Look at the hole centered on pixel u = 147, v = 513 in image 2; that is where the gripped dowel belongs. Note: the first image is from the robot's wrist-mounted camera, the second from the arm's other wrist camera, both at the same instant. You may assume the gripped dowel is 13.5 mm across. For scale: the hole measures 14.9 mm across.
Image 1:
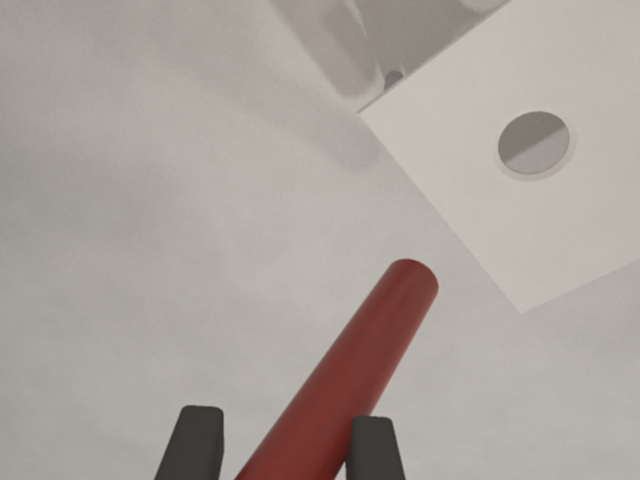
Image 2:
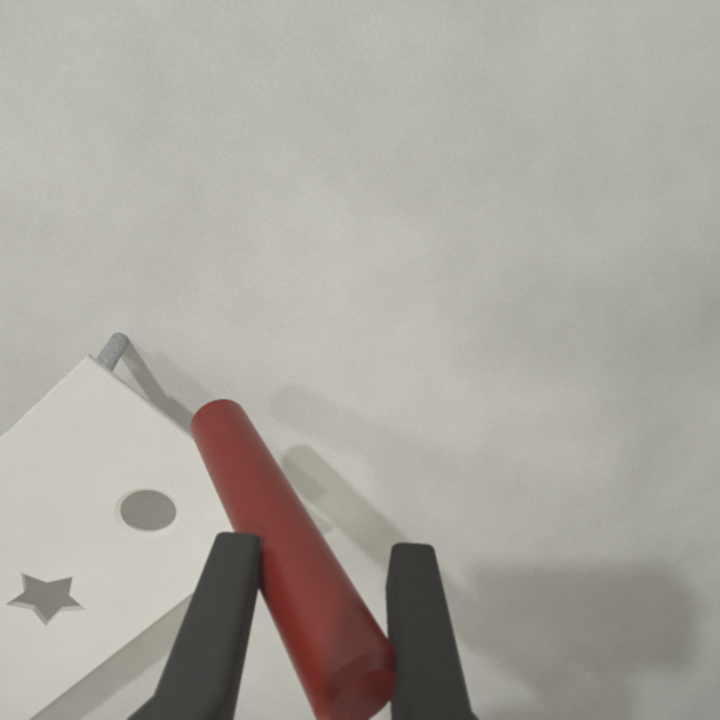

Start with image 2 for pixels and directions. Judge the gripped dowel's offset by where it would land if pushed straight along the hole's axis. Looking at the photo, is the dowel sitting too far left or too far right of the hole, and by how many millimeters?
Too far right, 10.9 mm
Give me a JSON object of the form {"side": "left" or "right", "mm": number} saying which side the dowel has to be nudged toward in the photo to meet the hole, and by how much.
{"side": "left", "mm": 10.9}
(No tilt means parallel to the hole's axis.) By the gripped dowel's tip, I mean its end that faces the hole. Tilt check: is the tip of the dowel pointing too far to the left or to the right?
left
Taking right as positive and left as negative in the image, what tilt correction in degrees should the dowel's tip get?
19°
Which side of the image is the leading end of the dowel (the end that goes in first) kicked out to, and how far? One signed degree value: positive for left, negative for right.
19°
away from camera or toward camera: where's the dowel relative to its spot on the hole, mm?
toward camera, 38.6 mm
